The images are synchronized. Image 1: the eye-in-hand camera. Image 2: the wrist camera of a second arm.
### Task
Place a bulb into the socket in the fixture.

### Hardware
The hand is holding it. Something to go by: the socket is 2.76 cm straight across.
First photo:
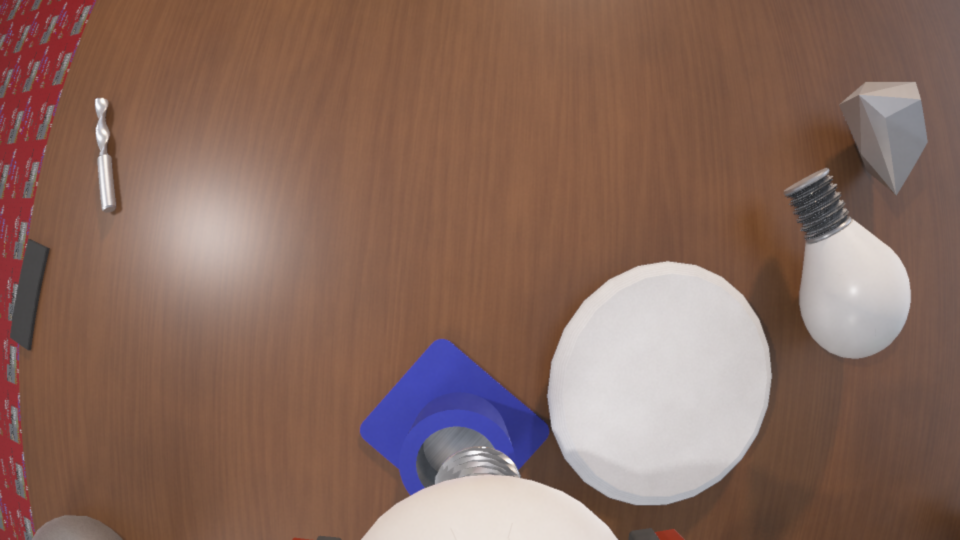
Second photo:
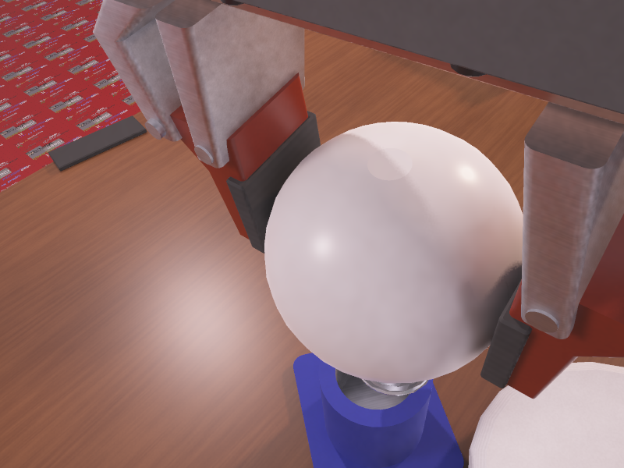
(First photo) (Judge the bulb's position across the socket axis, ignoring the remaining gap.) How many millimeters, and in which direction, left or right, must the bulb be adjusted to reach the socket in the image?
6.6 mm, left
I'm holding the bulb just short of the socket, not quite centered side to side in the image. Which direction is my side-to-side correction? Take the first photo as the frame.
Leftward.
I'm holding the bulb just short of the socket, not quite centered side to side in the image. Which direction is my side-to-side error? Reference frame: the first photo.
Rightward.
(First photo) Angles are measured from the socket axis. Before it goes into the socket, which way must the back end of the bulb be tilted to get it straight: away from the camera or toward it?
The back end must be tilted 7° toward the camera.
